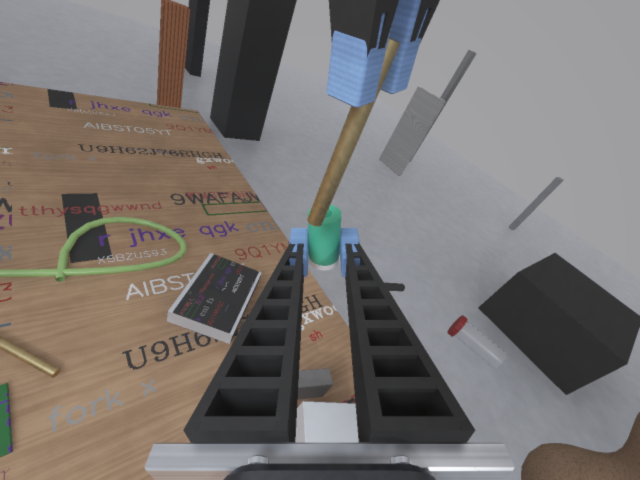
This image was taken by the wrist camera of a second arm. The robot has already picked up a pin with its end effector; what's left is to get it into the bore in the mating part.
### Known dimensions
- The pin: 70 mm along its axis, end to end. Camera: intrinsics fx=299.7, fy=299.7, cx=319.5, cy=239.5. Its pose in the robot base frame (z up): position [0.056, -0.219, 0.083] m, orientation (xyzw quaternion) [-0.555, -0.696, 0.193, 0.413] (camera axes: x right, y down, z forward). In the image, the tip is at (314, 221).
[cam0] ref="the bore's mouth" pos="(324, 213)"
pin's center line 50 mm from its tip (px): (362, 105)
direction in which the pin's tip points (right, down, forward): [-0.32, 0.72, 0.61]
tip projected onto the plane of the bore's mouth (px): (314, 235)

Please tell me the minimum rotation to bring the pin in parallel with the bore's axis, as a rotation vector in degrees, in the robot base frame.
[19, 1, -1]

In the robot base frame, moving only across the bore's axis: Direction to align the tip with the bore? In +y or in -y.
+y

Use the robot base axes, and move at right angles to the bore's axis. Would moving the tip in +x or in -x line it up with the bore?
-x

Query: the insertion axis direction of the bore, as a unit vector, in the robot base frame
[-0.05, 0.36, -0.93]

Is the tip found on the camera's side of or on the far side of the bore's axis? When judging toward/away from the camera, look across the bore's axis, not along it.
camera's side

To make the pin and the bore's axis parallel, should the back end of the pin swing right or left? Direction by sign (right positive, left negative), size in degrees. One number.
-19
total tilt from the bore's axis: 19 degrees
